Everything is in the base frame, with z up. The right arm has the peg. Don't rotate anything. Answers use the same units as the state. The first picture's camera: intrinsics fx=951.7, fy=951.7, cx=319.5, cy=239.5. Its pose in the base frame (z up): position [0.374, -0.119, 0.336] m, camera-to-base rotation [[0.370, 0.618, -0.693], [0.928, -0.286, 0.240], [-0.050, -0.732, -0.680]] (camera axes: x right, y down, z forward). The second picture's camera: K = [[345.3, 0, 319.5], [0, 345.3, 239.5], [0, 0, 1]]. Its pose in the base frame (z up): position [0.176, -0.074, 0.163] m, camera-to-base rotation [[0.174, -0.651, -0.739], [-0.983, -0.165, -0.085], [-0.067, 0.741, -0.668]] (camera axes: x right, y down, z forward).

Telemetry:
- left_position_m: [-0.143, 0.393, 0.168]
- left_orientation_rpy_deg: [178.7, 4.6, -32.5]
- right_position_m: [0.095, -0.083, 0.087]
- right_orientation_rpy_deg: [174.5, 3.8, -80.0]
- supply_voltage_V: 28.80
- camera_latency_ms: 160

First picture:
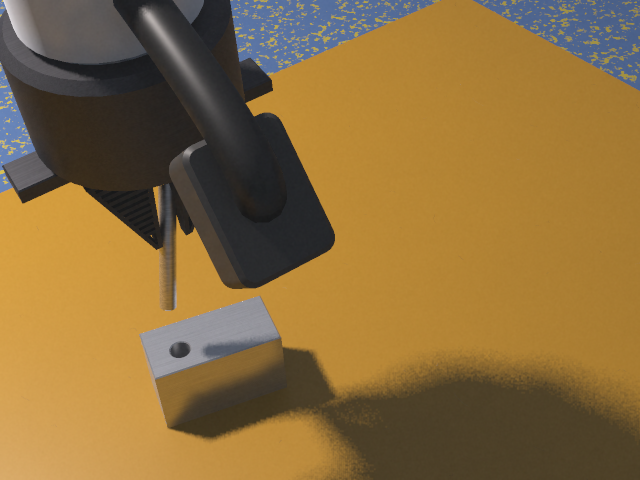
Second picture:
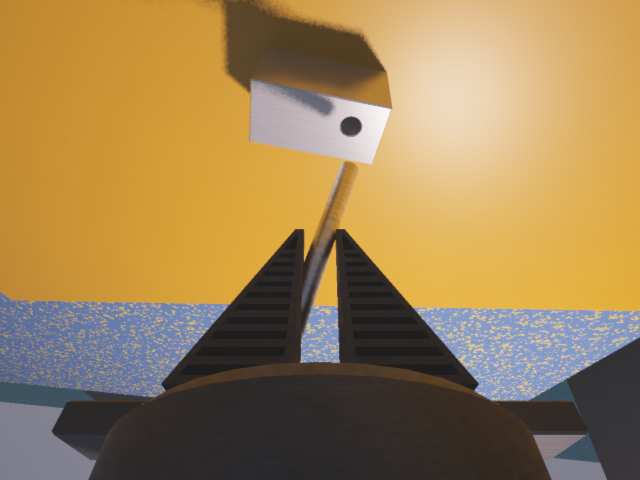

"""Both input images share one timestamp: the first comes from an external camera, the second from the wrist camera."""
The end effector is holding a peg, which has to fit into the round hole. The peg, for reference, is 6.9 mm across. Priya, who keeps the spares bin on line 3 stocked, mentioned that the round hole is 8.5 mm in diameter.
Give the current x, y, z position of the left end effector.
[-0.143, 0.393, 0.168]
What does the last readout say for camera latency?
160 ms
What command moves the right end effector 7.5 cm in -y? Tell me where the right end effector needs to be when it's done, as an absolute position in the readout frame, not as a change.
[0.095, -0.158, 0.087]
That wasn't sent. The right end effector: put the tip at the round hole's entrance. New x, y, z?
[0.098, -0.082, 0.064]
